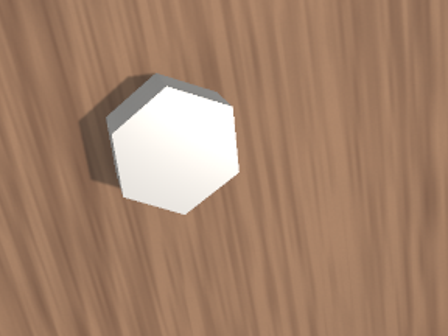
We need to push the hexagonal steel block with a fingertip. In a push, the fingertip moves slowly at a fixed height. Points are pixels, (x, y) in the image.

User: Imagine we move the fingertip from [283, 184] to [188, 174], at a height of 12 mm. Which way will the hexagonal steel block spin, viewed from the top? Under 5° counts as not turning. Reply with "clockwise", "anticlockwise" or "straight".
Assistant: clockwise
